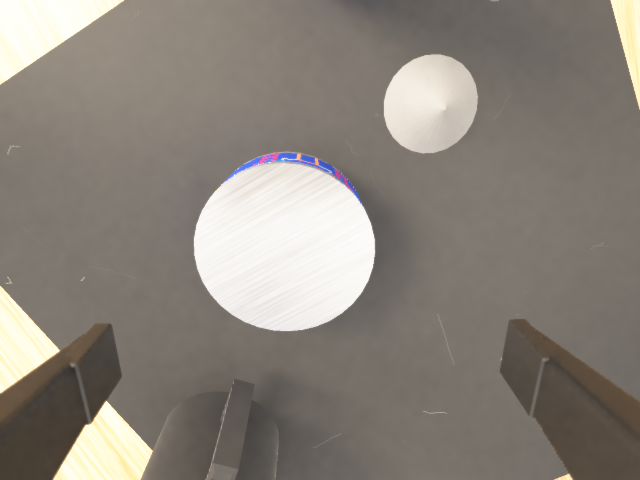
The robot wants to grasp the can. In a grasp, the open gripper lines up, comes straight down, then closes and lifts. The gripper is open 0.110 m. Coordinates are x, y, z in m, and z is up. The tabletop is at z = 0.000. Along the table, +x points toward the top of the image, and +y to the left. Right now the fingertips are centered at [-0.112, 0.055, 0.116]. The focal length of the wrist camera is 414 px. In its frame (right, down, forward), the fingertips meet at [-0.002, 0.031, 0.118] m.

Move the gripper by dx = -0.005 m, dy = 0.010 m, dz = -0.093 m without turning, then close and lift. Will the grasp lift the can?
Yes.
